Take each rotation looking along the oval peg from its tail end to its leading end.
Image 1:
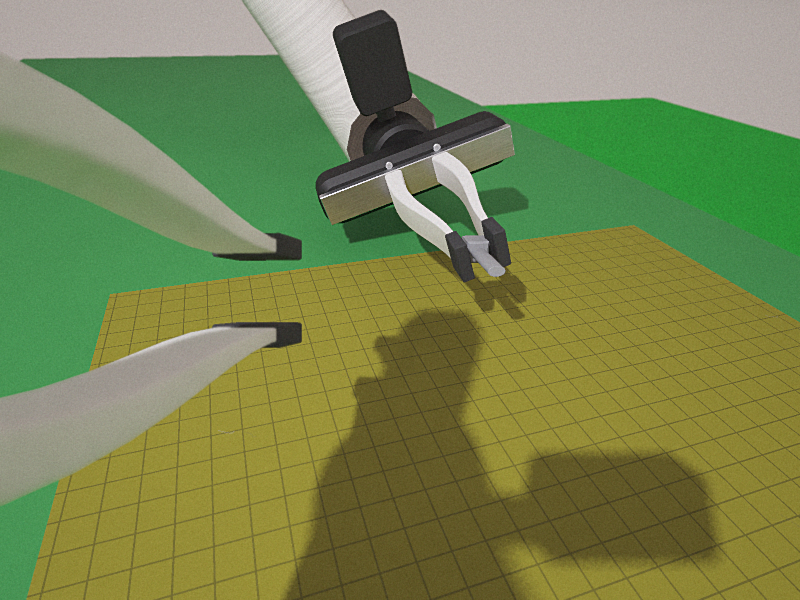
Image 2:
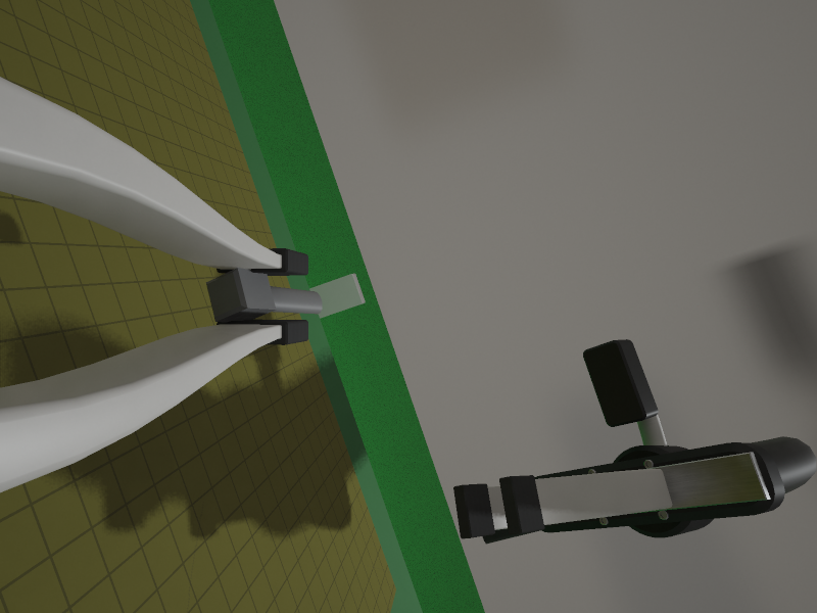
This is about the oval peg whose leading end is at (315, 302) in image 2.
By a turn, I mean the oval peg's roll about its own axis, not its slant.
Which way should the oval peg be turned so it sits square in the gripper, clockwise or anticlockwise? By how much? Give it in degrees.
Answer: clockwise, 19 deg
